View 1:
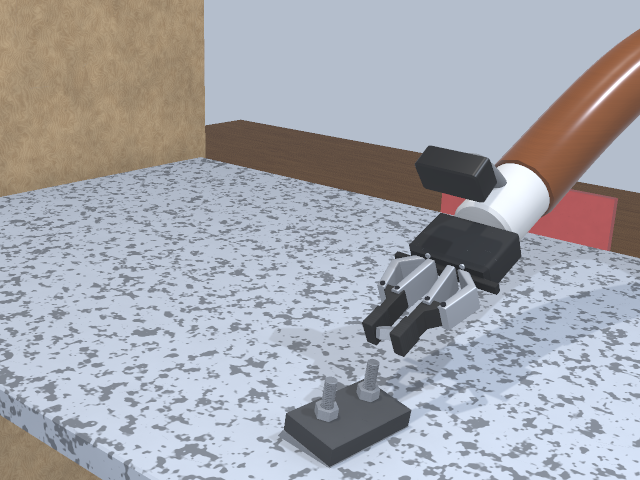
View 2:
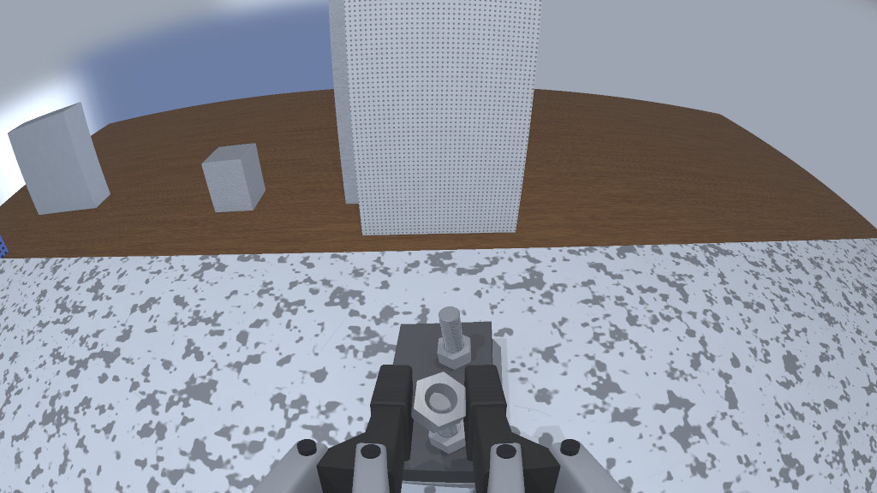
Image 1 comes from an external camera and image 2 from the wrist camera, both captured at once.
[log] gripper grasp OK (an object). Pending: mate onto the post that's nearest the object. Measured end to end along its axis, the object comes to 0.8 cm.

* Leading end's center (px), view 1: (387, 338)
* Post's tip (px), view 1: (373, 362)
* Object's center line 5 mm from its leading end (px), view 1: (387, 332)
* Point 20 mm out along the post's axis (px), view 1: (377, 340)
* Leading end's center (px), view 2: (435, 407)
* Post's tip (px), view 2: (441, 399)
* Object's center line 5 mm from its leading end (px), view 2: (438, 402)
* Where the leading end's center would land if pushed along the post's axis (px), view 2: (441, 430)
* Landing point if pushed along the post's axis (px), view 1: (383, 356)

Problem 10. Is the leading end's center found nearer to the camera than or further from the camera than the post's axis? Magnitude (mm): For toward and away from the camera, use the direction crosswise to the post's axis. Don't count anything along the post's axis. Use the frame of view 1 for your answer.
Further, 11.1 mm

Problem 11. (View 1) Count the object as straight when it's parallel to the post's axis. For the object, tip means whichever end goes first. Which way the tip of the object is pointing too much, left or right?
It points too much to the right.

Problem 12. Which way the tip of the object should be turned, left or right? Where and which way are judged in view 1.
It should be turned to the left.

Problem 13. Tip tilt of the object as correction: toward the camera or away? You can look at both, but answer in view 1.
As correction, the tip should be tilted 20.1° away from the camera.
